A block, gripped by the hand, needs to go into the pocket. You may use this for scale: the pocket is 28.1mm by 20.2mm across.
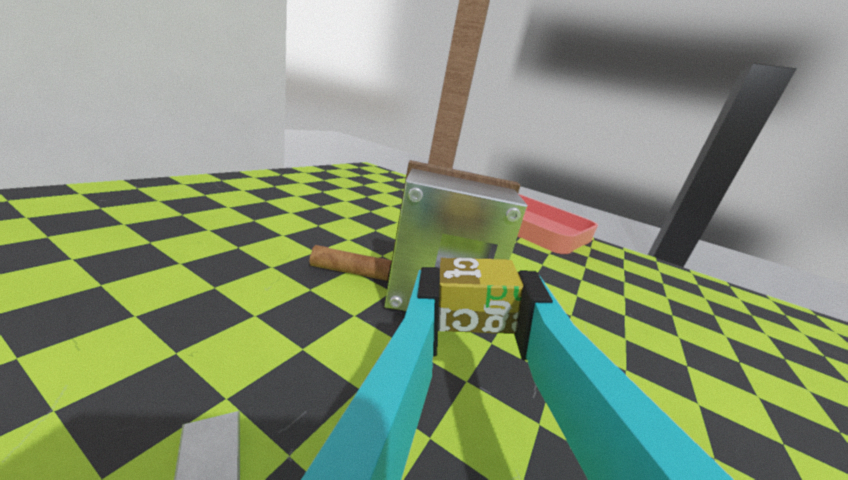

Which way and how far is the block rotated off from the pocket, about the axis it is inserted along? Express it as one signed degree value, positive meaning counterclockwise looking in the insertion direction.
+10°
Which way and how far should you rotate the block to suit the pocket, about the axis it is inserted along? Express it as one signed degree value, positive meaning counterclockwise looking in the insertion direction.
-10°
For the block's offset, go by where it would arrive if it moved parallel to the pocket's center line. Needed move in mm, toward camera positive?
-6.2 mm
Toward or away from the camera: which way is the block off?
Toward the camera
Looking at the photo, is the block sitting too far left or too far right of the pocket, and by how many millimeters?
Too far right, 2.2 mm
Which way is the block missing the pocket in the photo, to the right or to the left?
It's missing it to the right.
